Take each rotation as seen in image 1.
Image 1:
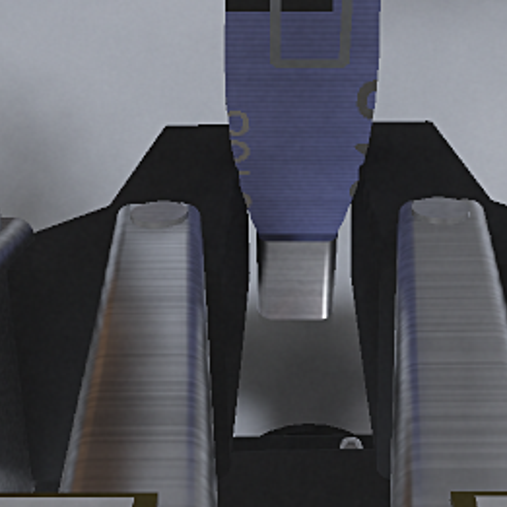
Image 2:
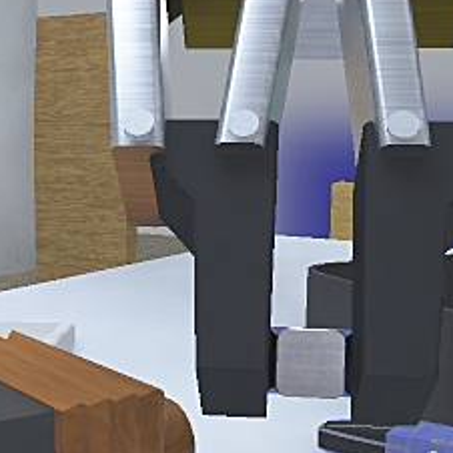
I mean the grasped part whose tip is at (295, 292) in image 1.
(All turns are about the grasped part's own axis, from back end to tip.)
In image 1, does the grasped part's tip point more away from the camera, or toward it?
away

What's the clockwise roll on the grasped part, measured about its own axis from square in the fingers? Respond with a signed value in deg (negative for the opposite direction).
-0.1
